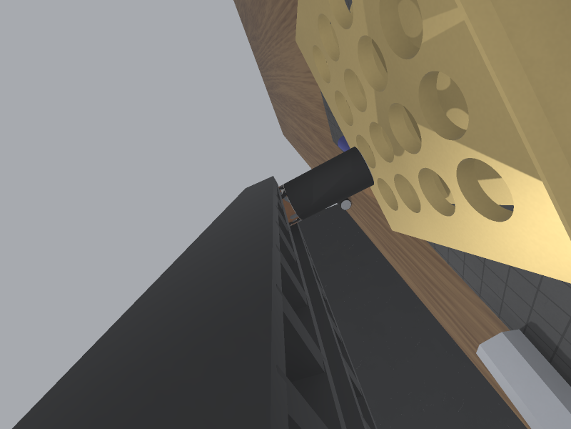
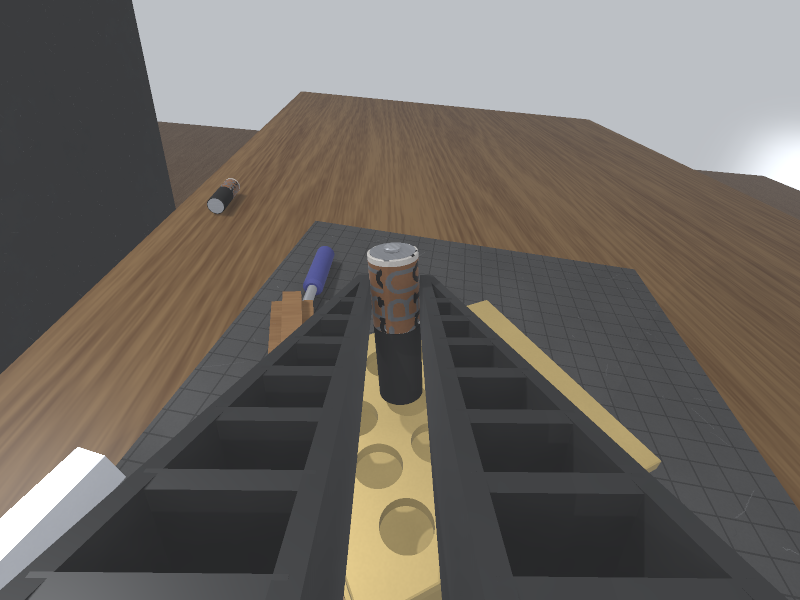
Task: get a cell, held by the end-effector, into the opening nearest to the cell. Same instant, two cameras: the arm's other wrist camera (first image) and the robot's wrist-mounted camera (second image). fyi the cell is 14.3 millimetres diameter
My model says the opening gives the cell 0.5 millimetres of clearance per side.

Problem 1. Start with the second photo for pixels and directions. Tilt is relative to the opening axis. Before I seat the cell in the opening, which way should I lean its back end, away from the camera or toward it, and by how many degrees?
Toward the camera, by 9 degrees.
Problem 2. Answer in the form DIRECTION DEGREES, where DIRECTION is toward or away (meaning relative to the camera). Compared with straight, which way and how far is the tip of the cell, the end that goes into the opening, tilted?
toward 9
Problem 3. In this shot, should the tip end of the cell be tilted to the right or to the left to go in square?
It should be tilted to the left.
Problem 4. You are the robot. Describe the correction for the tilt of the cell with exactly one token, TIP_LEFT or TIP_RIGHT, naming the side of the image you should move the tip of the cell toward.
TIP_LEFT
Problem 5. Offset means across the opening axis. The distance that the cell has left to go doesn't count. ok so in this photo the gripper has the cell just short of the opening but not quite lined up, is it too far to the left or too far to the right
too far to the left
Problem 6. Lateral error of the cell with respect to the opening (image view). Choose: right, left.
Left
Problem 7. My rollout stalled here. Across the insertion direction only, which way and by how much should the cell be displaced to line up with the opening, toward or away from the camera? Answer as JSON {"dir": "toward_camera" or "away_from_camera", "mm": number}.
{"dir": "away_from_camera", "mm": 4.9}
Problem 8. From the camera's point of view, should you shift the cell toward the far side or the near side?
The far side
